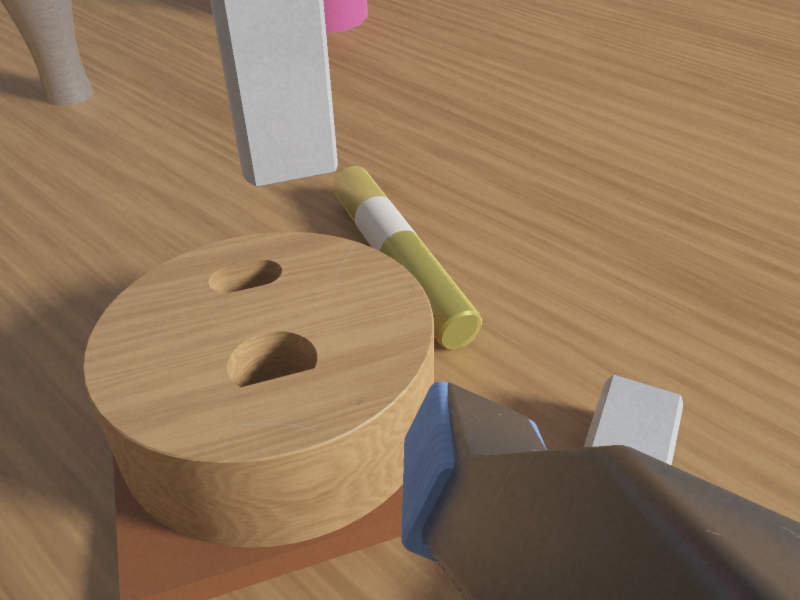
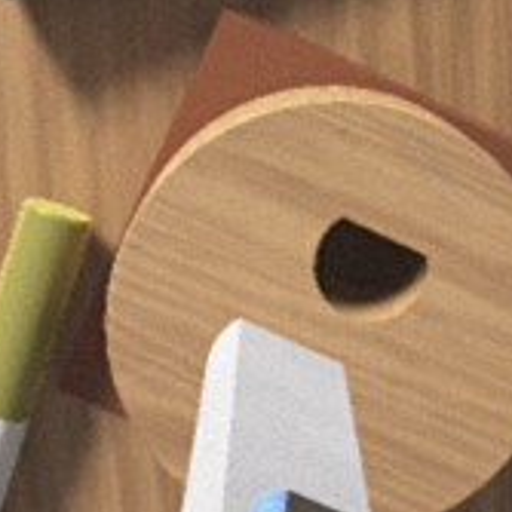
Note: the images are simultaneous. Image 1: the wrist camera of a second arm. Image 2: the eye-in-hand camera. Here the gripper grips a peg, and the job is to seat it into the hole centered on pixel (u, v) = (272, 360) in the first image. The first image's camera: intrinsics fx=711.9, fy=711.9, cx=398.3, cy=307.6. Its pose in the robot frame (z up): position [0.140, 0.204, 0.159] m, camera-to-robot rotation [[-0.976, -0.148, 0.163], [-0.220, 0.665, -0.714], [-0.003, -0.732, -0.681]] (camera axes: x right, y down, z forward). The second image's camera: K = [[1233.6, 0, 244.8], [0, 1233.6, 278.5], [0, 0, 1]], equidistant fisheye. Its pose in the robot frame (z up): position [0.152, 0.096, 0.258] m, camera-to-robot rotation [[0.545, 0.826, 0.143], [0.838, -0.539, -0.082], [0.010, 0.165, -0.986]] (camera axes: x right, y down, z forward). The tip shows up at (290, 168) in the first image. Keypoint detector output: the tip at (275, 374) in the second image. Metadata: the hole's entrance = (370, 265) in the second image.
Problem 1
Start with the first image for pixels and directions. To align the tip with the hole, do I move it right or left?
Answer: Left

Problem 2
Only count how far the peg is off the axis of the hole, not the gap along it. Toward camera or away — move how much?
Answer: 16 mm toward the camera.

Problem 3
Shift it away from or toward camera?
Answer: Toward
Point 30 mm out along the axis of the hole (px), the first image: (252, 256)
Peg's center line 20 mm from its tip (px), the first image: (278, 79)
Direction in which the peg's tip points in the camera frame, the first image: [0.03, 0.78, 0.63]
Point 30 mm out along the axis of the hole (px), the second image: (385, 306)
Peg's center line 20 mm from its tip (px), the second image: (275, 418)
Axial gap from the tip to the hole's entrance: 4.1 cm
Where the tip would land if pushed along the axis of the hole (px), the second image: (274, 307)
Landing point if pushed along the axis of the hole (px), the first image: (309, 311)
